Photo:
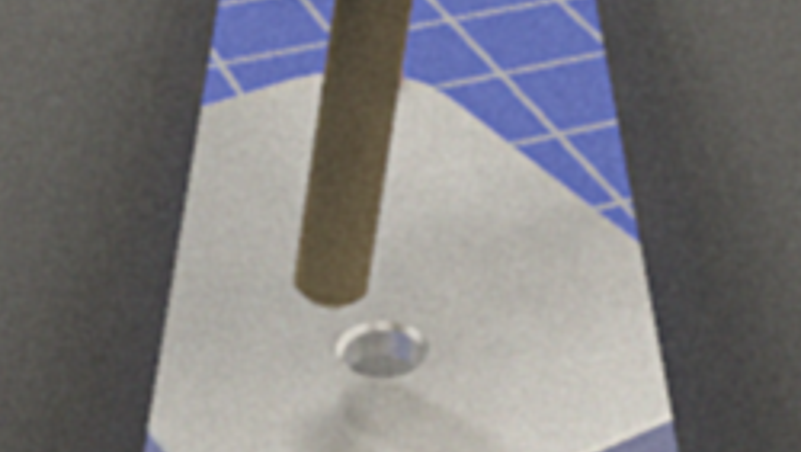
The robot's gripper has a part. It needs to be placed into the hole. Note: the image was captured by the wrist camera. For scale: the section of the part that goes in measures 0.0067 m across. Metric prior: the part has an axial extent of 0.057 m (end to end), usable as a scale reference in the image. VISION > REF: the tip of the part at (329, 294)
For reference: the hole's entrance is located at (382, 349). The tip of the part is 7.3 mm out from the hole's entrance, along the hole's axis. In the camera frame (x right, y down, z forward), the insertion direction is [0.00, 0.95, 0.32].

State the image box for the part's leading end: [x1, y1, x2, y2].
[302, 279, 355, 309]

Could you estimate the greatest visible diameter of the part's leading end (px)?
53 px

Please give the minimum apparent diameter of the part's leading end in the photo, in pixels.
29 px

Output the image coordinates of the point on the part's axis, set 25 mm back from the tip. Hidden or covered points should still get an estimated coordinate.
(368, 31)

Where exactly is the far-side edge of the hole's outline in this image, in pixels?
(382, 324)

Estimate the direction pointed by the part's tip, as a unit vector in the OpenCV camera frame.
[-0.14, 0.95, 0.27]

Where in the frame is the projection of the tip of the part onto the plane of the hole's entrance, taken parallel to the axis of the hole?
(330, 365)

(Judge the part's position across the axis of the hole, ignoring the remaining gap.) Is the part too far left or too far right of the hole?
left

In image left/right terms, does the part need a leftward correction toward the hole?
No

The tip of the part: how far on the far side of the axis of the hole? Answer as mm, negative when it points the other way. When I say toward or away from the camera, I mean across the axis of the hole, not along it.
-2

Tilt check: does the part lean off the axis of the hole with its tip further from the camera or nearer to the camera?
Nearer

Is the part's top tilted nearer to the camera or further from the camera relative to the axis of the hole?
Further

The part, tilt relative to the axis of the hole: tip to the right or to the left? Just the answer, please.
Left

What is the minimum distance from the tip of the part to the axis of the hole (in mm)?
5 mm
